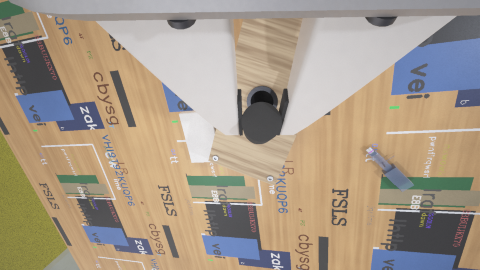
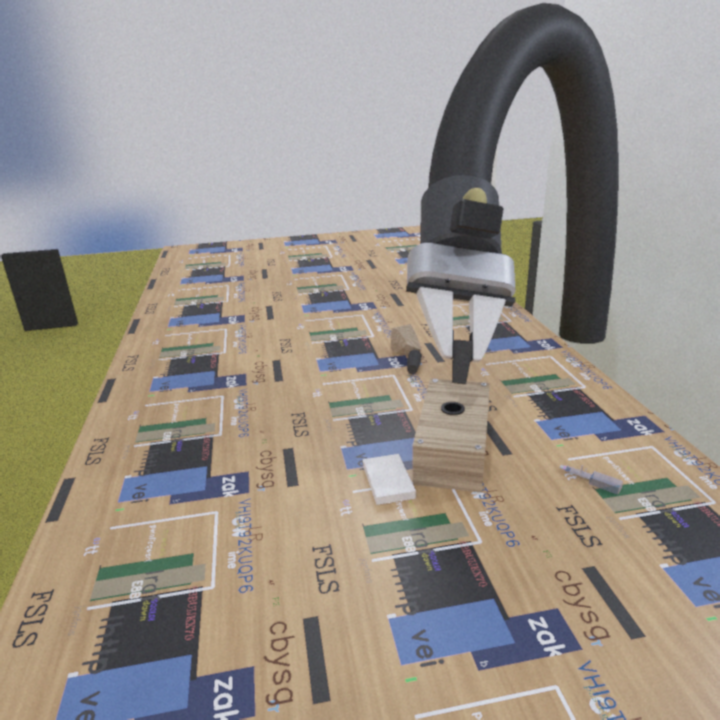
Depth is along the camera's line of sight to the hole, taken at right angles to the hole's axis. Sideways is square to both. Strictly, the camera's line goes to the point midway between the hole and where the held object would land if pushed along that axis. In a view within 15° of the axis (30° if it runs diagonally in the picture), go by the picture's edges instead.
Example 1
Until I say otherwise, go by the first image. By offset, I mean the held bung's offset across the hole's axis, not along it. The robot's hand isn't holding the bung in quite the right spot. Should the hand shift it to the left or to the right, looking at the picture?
It should shift it to the left.
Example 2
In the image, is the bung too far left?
No
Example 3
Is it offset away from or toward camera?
Away
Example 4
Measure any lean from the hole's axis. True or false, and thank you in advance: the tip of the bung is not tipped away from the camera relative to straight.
False
